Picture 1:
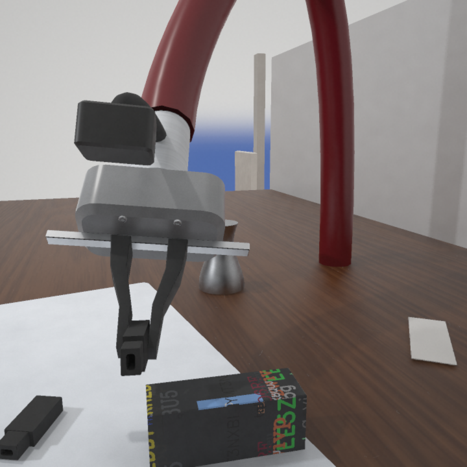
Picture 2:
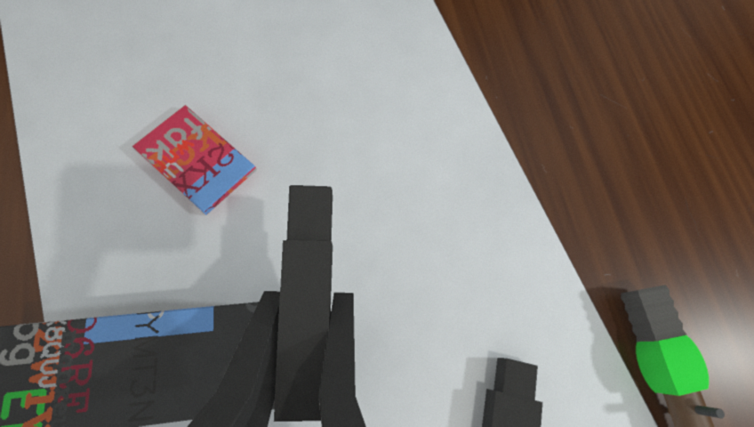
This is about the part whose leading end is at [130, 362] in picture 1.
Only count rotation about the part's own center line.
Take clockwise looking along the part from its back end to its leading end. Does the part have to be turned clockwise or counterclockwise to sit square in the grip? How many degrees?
Counterclockwise, 5°
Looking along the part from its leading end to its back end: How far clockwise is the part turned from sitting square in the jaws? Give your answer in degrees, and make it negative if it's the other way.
-5
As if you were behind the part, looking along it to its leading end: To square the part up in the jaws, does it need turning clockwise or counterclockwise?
Counterclockwise
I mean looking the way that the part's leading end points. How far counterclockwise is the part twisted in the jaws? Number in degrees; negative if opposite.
-5
